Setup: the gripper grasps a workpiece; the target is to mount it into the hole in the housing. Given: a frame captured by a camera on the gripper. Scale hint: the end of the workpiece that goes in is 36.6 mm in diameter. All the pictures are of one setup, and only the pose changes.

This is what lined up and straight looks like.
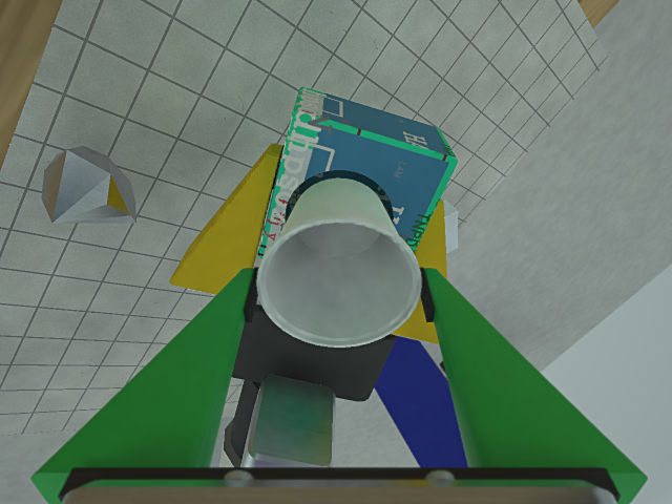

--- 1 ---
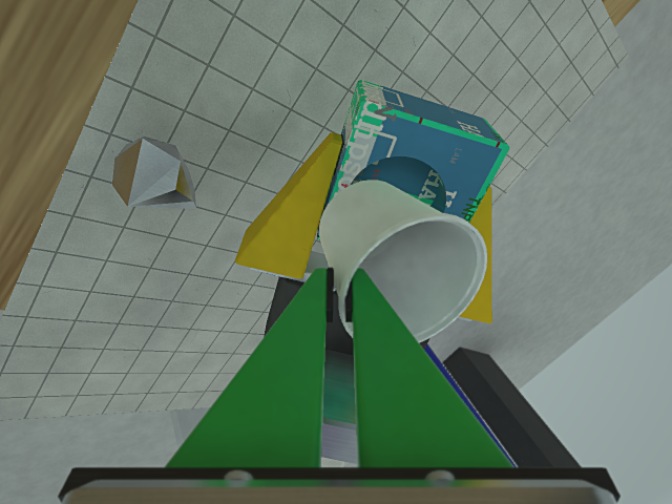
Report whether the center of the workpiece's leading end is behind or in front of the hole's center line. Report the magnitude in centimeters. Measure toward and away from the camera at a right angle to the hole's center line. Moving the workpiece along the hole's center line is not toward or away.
0.37 cm in front
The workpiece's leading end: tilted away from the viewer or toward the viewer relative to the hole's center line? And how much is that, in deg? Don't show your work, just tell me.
4.1 degrees toward

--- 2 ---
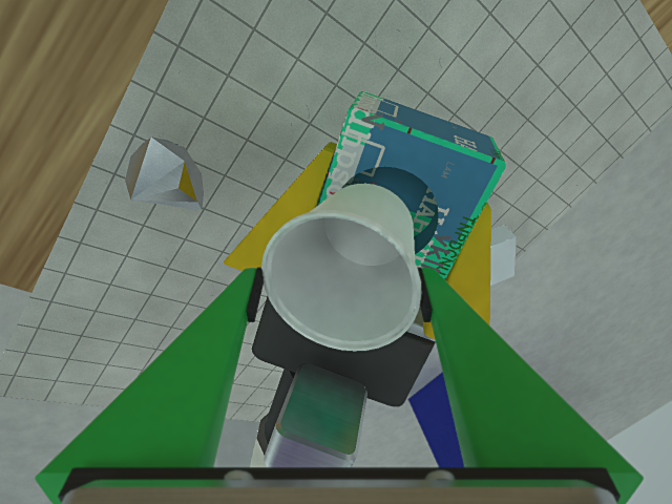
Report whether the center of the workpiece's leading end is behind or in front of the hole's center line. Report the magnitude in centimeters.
0.15 cm behind
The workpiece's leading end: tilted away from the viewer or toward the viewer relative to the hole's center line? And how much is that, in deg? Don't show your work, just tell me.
1.2 degrees toward

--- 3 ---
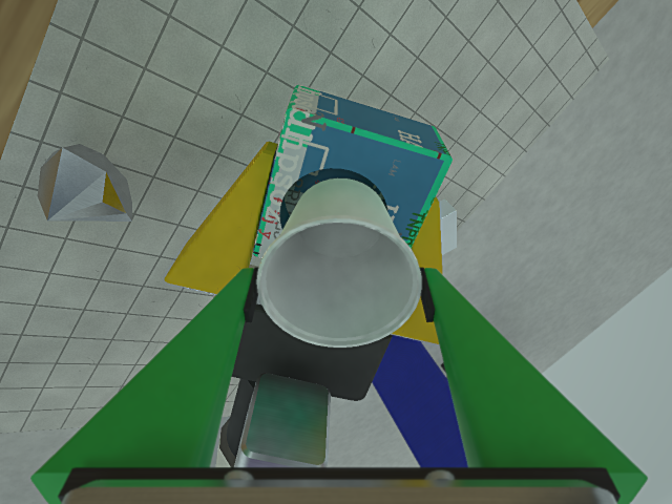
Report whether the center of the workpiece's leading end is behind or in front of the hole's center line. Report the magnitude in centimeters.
0.07 cm behind
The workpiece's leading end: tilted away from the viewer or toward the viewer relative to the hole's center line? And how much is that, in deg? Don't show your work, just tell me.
0.0 degrees

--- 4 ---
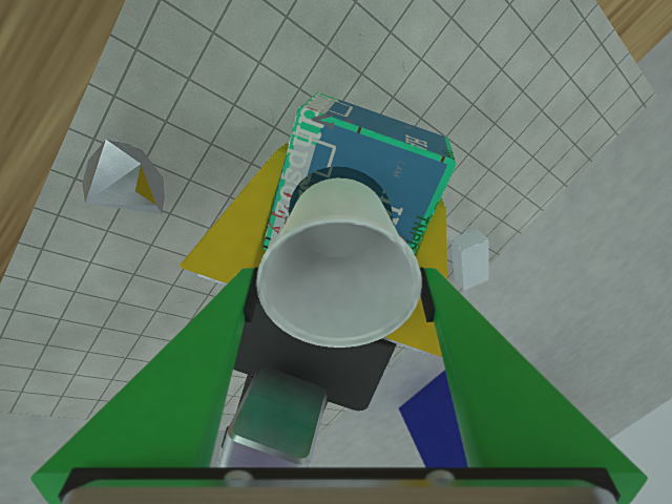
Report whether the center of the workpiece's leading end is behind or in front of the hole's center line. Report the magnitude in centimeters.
0.14 cm in front
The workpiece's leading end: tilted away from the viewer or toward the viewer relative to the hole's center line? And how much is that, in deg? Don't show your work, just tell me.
2.7 degrees toward

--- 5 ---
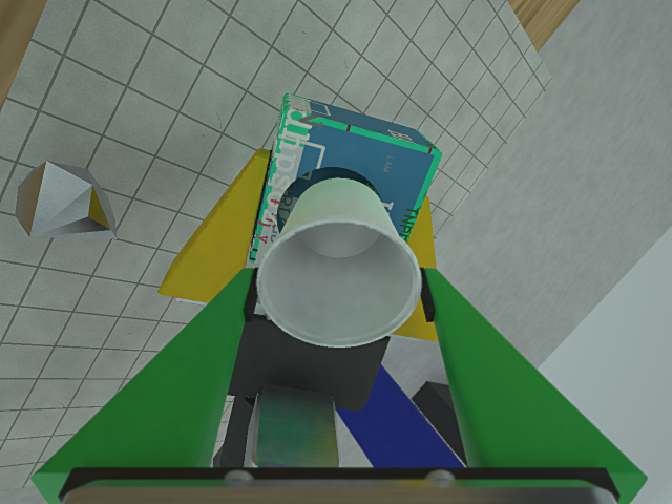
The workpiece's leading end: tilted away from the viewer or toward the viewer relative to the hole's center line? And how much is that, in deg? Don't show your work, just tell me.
4.0 degrees toward

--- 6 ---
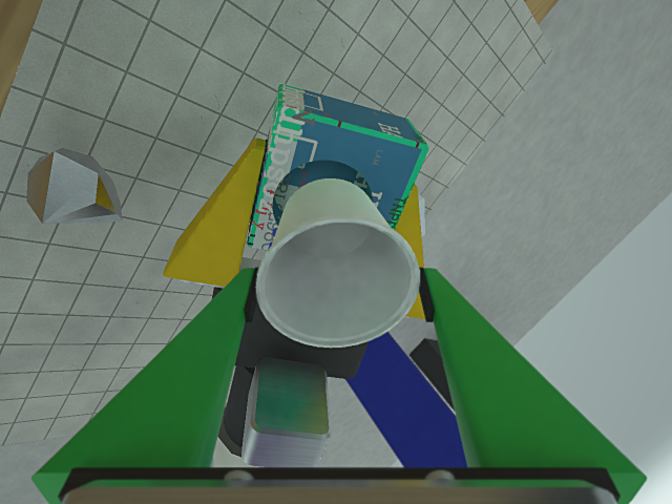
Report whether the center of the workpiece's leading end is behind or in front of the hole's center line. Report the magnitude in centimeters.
0.19 cm in front
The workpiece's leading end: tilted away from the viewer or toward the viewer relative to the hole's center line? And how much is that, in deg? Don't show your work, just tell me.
0.4 degrees away

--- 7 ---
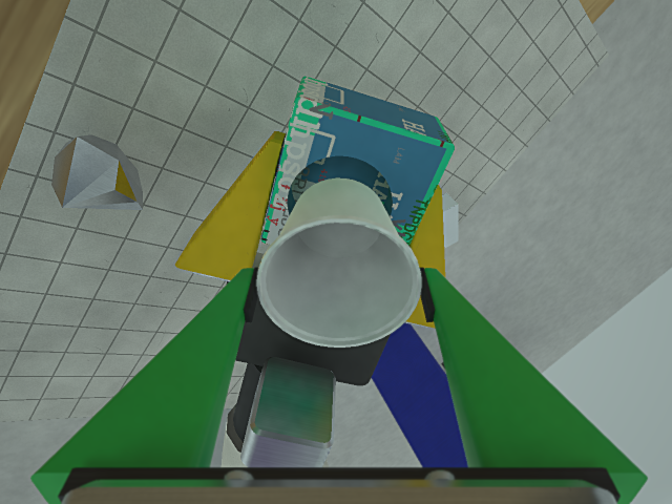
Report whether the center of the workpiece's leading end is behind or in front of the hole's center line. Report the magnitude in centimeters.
0.23 cm behind
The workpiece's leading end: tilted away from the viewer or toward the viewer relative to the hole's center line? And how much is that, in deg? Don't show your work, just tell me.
0.0 degrees
